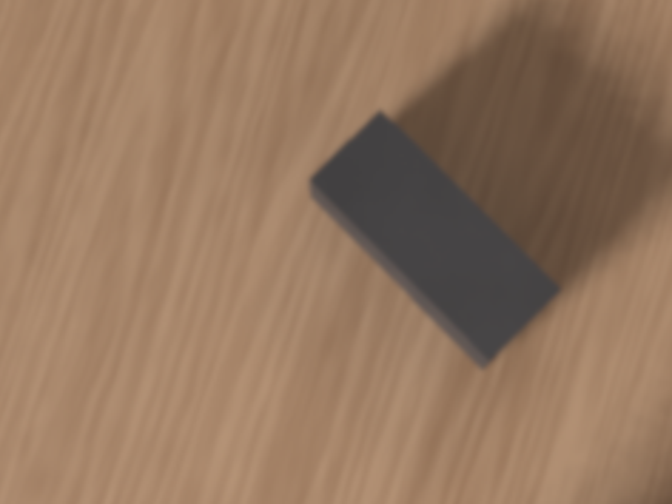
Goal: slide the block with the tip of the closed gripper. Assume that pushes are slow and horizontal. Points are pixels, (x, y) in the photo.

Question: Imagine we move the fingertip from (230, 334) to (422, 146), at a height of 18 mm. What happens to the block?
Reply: It slides, and turns clockwise by about 50° (seen from above).
